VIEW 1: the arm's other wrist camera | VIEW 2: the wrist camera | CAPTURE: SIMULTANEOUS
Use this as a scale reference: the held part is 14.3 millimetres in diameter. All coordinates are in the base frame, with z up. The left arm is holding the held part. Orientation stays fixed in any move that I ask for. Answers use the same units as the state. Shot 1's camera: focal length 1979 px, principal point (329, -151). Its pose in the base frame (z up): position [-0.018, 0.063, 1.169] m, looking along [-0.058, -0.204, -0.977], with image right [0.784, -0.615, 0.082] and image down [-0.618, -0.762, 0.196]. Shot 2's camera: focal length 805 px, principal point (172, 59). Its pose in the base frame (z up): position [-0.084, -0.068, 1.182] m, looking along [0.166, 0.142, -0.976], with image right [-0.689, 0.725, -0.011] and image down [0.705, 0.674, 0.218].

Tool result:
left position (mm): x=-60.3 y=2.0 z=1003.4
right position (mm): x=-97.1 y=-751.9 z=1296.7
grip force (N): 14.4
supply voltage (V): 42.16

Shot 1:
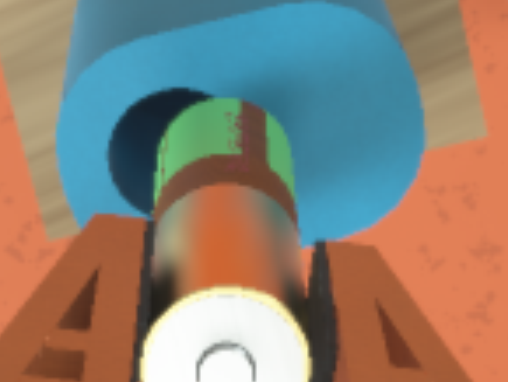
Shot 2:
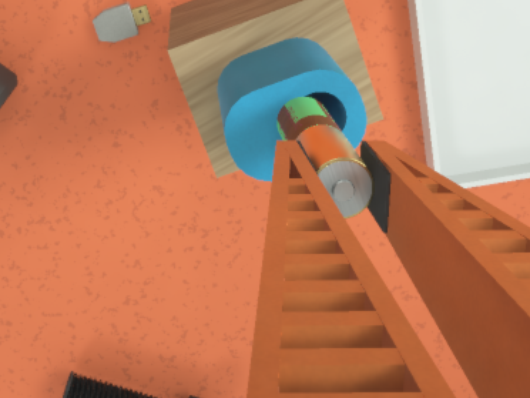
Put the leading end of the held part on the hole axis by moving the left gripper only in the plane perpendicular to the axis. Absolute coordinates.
x=-64.1 y=5.3 z=1003.4
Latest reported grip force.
14.4 N
